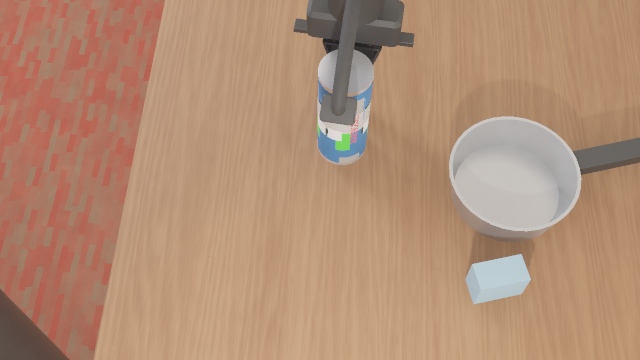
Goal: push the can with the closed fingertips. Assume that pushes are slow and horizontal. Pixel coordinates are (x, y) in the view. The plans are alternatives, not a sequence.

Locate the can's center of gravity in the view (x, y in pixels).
(343, 110)

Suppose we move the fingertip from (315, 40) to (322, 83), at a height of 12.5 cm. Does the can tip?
Yes.

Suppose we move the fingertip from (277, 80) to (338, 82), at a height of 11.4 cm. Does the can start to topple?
Yes
